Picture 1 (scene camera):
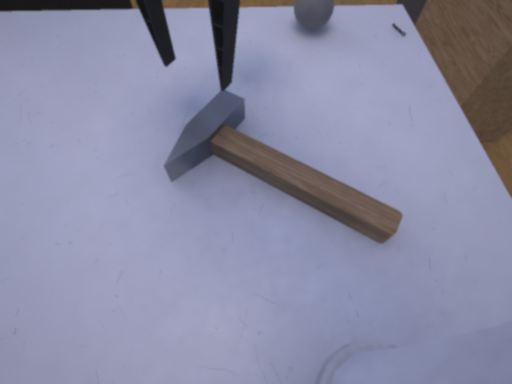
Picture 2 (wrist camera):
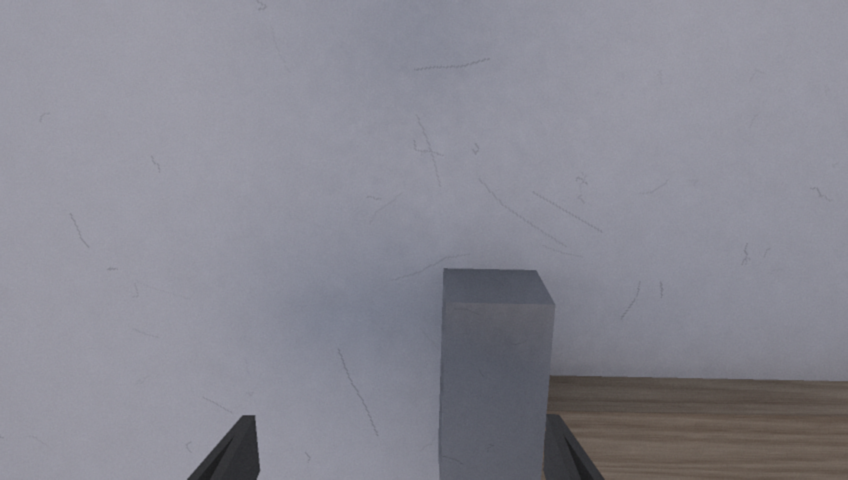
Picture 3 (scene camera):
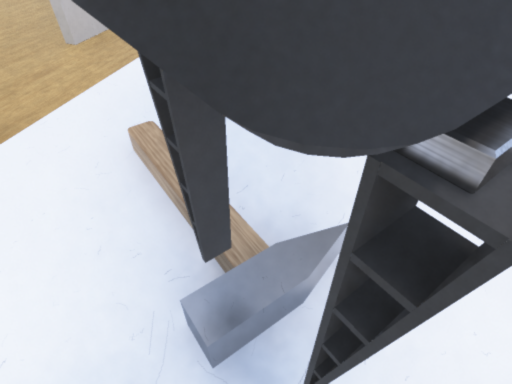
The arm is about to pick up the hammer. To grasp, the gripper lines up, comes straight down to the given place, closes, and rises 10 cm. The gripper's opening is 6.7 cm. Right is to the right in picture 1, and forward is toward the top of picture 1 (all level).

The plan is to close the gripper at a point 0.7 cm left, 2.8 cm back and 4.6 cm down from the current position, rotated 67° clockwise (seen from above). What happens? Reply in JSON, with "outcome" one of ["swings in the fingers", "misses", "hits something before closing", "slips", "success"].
{"outcome": "hits something before closing"}
